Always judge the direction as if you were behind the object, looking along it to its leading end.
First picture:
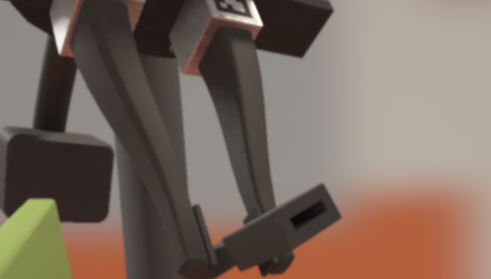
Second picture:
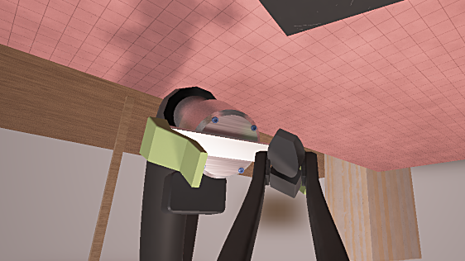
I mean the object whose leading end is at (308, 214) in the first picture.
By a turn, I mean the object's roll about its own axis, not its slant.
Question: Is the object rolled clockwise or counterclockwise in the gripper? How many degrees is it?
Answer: 26° clockwise
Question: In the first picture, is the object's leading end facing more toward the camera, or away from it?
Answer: Toward
